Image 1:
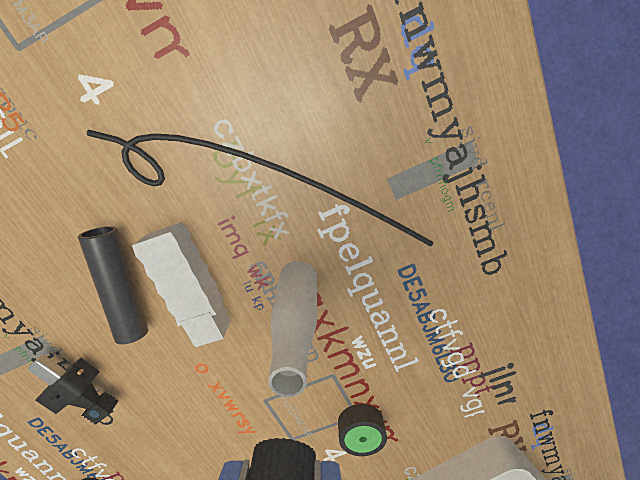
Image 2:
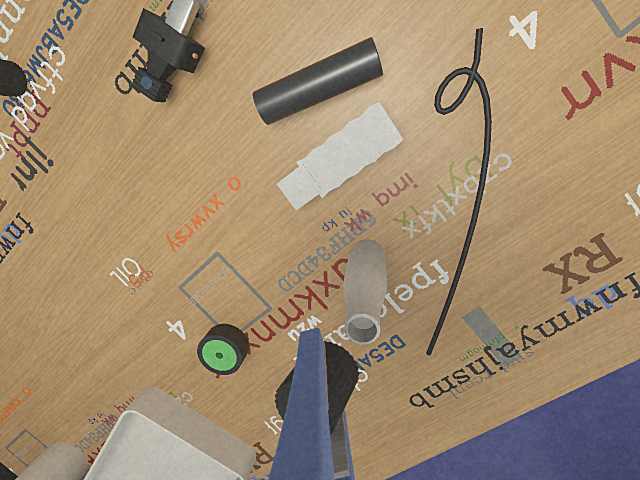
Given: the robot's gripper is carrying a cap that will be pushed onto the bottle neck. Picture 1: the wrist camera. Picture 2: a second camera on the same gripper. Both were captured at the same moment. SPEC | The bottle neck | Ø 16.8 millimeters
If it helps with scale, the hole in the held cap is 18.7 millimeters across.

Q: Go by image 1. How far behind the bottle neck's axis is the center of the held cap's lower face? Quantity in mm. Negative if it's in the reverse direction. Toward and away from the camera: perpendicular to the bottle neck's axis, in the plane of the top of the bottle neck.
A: 12.2
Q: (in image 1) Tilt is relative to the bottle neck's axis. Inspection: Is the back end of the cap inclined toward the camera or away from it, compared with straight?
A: The back end is inclined 15° away from the camera.
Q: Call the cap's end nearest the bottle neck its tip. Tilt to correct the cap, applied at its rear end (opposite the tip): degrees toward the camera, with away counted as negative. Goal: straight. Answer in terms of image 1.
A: 15°
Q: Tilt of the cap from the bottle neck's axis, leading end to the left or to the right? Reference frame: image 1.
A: Right
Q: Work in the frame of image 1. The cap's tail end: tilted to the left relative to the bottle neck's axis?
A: Yes
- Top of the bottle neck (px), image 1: (287, 382)
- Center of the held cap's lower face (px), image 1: (285, 452)
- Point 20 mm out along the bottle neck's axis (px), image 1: (283, 422)
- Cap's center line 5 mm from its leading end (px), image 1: (283, 467)
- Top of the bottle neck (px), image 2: (362, 329)
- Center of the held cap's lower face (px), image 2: (331, 366)
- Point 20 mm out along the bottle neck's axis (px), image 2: (360, 356)
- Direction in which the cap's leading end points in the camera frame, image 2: [0.41, -0.30, 0.86]
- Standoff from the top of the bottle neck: 22.9 mm
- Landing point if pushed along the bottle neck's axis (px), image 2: (337, 335)
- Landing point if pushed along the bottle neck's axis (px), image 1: (289, 404)
